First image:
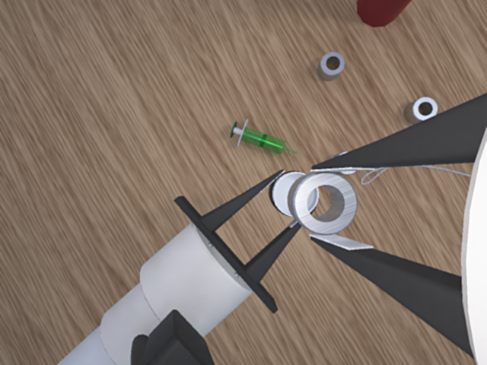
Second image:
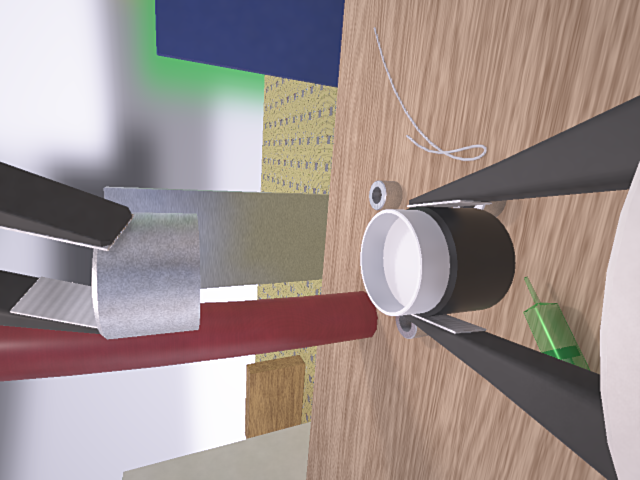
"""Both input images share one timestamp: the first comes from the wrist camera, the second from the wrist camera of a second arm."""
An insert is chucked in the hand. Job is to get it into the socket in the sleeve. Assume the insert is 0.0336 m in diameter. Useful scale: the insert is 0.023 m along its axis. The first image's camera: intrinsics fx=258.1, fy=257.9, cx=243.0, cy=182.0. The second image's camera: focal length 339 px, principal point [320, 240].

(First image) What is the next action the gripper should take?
It's lined up and straight, so push it straight in.

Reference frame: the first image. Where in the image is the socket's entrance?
[296, 194]

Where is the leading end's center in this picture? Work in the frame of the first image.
[314, 200]

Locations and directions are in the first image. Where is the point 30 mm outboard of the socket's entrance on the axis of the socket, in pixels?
[303, 196]

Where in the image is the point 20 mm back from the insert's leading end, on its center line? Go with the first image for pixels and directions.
[324, 203]

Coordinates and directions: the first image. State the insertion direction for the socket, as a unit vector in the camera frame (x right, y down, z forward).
[0.03, 0.00, 1.00]

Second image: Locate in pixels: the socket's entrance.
[386, 262]

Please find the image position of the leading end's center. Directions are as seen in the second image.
[196, 270]

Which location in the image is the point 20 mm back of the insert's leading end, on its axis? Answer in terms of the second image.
[118, 274]

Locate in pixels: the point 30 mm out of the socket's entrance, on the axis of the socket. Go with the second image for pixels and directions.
[310, 265]

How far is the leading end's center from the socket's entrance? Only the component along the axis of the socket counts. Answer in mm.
65.8 mm

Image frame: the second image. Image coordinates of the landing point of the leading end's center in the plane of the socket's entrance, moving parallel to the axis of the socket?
[386, 262]

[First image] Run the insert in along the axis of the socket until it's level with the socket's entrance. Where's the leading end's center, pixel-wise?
[295, 194]

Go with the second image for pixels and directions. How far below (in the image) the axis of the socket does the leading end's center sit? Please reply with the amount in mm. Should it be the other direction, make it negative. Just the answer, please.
0.2
